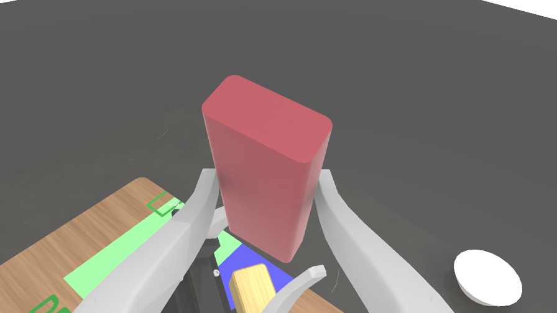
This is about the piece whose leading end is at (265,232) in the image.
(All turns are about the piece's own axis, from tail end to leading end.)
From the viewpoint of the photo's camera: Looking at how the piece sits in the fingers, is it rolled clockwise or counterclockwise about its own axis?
Clockwise

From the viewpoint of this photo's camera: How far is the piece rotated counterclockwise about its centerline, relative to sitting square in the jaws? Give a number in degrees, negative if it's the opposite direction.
-31

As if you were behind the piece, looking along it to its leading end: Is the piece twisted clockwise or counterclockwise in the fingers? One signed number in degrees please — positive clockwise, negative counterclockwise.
31

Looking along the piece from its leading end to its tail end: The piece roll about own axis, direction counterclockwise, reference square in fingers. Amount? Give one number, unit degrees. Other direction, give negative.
31
